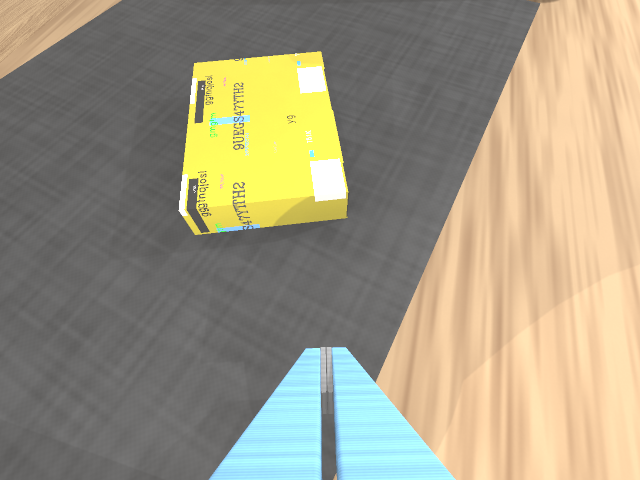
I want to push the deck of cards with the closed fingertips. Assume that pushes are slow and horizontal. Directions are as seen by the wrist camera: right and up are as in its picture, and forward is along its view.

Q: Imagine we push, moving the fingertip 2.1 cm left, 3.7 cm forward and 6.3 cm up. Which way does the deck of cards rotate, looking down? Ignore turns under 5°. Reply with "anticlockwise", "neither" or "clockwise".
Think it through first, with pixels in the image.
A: The push goes from (326, 357) to (275, 183).
In the image, it goes mostly up.
The center of mass is at (264, 134). Projected to the push's height, it's at (262, 126).
The push's line passes through the center of mass.
Pushing up, through the center of mass, slides it with almost no turn.
Answer: neither

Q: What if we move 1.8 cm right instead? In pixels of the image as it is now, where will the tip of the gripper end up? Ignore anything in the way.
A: (381, 357)
